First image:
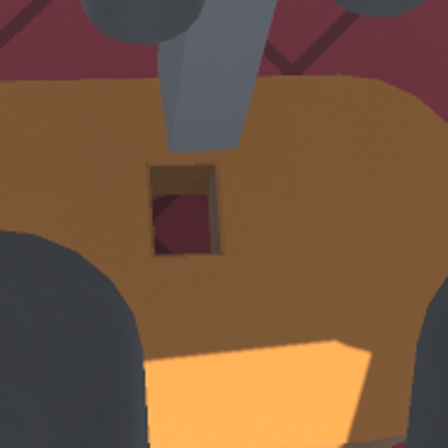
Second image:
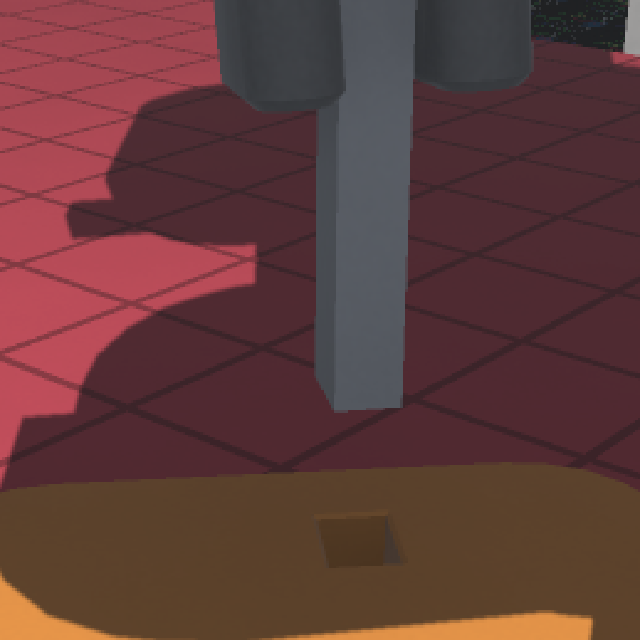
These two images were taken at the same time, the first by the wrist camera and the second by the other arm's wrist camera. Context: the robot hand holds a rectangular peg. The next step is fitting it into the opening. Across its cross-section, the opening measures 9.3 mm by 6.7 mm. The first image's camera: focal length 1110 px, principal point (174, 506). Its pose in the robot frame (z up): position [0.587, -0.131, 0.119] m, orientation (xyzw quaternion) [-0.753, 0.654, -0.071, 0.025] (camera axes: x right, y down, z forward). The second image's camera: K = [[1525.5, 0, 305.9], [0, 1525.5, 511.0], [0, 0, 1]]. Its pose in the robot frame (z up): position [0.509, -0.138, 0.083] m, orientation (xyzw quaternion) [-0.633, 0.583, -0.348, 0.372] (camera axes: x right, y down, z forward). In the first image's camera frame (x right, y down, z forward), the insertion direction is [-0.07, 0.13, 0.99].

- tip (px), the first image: (197, 105)
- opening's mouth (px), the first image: (185, 207)
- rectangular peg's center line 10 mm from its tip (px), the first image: (208, 40)
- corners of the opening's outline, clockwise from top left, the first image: (149, 164), (215, 162), (221, 251), (155, 253)
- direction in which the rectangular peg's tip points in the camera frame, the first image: [-0.07, 0.17, 0.98]
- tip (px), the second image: (357, 391)
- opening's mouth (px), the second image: (358, 538)
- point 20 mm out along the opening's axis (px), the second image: (364, 336)
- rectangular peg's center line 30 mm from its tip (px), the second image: (364, 50)
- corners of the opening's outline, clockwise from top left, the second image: (316, 515), (386, 512), (403, 561), (329, 565)
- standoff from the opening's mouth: 13.0 mm
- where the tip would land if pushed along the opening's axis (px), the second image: (354, 516)
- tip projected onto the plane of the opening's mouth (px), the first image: (184, 168)

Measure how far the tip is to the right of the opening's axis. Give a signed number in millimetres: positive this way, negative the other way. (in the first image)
-0.8

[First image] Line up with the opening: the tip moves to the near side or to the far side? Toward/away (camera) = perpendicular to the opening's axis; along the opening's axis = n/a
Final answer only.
near side

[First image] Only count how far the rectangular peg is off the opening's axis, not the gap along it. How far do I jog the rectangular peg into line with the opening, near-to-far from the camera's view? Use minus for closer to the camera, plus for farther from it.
-4.0 mm

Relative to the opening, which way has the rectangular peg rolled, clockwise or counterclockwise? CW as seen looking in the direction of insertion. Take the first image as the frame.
counterclockwise

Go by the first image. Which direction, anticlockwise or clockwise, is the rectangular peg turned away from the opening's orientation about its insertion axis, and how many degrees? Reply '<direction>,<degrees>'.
anticlockwise,3.8

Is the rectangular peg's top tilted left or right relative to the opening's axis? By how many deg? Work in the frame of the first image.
left, 0.4 deg

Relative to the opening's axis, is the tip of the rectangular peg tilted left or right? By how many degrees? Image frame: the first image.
right, 0.4 deg

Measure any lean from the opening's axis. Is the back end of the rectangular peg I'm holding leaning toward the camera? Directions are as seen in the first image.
No.

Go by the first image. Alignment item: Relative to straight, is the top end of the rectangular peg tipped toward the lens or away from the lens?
The top end is tipped 2.2° away from the lens.
